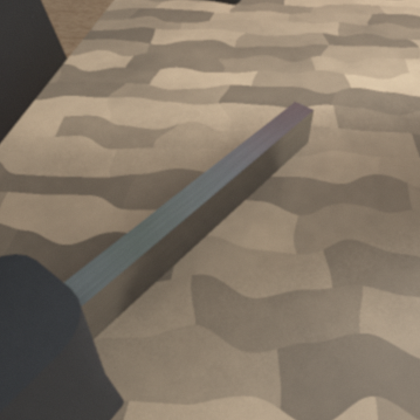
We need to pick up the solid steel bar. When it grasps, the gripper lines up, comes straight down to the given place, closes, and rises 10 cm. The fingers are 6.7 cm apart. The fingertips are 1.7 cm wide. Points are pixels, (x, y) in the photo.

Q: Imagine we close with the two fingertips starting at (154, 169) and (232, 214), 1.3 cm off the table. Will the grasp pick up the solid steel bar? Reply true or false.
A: true
